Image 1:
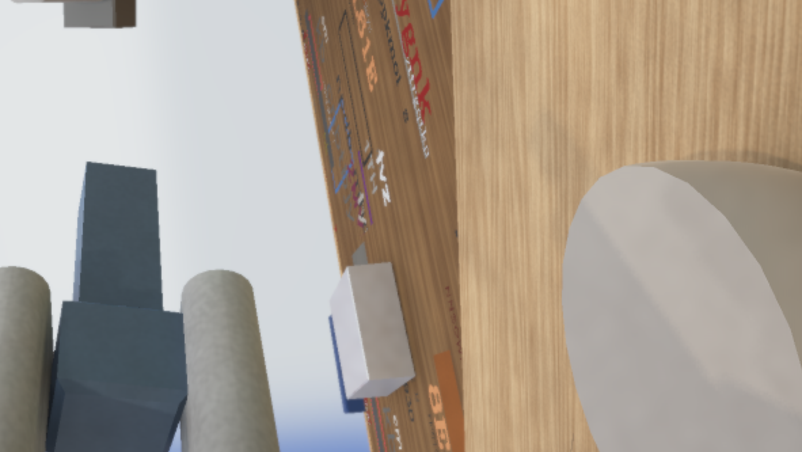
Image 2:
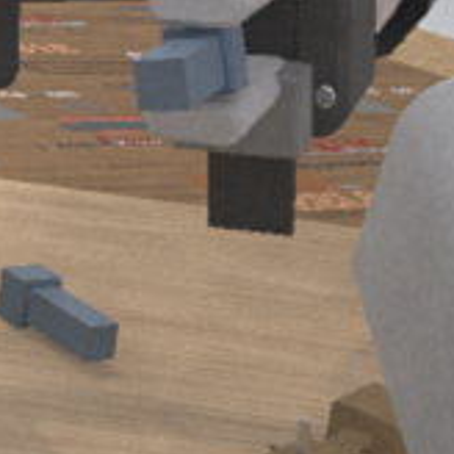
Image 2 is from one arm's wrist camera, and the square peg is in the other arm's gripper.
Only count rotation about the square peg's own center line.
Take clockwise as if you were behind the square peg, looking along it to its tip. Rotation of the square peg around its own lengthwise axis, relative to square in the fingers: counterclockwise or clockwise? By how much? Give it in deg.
8° clockwise
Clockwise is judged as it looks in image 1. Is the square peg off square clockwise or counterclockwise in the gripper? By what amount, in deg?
8° clockwise
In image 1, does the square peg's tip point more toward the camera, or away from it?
away
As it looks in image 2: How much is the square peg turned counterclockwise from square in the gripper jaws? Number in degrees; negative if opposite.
8
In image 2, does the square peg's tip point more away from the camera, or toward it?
toward
